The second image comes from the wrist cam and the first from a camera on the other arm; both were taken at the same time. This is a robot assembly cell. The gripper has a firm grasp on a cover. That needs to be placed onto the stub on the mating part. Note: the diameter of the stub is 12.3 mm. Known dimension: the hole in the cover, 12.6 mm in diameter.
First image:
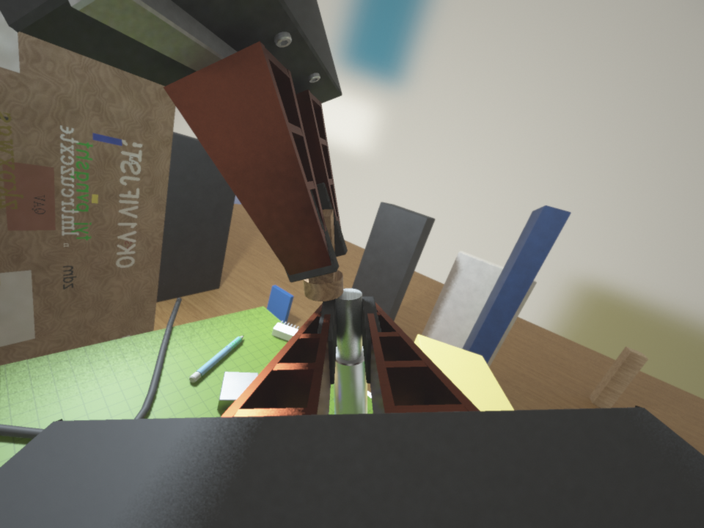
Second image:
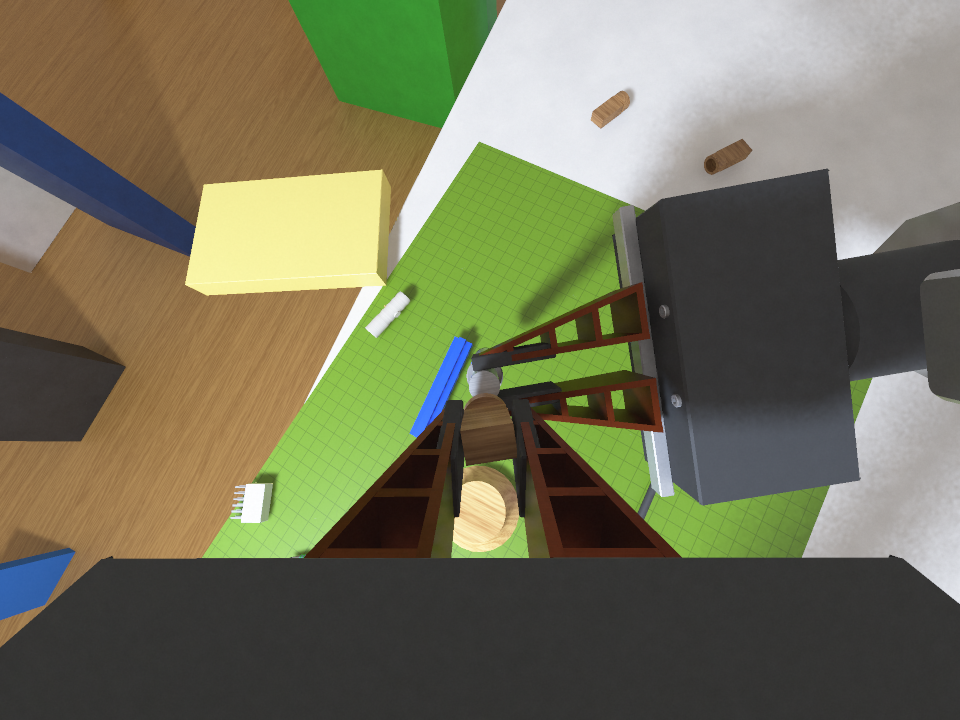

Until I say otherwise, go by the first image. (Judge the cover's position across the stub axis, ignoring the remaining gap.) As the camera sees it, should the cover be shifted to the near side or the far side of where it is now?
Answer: the near side
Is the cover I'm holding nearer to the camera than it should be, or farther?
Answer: It's farther than it should be.
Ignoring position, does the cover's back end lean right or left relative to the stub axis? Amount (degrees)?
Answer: 0°
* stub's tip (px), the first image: [348, 294]
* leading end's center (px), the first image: [324, 292]
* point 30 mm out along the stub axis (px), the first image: [347, 229]
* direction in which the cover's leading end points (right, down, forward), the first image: [0.02, 0.93, 0.36]
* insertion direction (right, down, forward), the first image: [0.02, 0.95, 0.32]
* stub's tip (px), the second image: [484, 386]
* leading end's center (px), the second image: [485, 415]
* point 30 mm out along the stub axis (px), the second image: [483, 401]
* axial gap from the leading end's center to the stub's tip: 0.5 mm
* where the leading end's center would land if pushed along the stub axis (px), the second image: [485, 415]
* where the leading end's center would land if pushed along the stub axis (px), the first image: [324, 293]
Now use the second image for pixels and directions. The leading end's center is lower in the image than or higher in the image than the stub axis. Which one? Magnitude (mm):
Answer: lower, 11.5 mm
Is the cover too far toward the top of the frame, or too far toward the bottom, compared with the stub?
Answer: Too far toward the bottom
